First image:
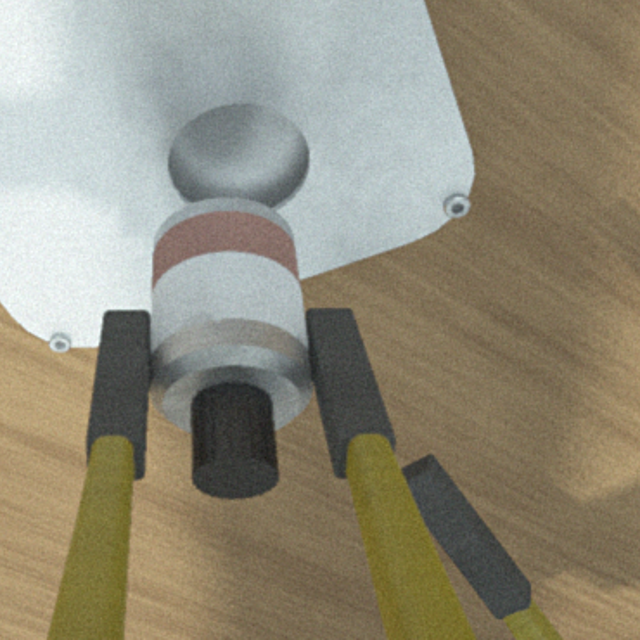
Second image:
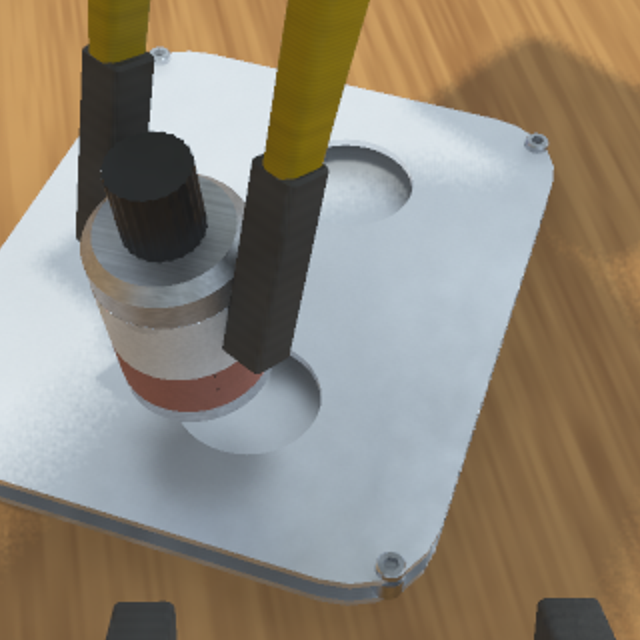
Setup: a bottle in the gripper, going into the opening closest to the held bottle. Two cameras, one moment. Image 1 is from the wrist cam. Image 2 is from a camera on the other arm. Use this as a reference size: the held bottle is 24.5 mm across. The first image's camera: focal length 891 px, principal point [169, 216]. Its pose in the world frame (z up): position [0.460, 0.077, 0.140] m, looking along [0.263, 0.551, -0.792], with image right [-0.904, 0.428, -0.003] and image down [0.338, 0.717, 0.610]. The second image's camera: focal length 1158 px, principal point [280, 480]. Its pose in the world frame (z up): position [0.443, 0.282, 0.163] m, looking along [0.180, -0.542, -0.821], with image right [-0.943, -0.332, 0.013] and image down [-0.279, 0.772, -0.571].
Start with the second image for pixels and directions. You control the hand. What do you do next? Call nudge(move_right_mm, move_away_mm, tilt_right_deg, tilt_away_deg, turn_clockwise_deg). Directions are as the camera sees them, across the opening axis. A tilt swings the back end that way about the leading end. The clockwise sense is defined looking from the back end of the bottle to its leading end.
nudge(7.7, 2.8, 6, 6, 0)
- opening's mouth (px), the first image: [238, 165]
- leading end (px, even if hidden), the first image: [223, 239]
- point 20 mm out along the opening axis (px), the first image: [245, 234]
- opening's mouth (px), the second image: [247, 394]
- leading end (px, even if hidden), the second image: [200, 364]
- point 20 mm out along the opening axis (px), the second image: [246, 315]
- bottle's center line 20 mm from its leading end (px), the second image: [180, 287]
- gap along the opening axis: 11.8 mm
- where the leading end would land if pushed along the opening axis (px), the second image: [203, 409]
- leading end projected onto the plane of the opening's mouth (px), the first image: [220, 199]
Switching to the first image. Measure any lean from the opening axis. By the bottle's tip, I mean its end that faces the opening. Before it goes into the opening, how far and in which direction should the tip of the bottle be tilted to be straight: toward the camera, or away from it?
8° away from the camera
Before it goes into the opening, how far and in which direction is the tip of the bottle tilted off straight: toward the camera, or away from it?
8° toward the camera
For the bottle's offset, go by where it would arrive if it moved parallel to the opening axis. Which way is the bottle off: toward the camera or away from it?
Away from the camera, 7.2 mm.
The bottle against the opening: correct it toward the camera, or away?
toward the camera
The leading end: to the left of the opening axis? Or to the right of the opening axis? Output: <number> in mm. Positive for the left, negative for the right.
3.9
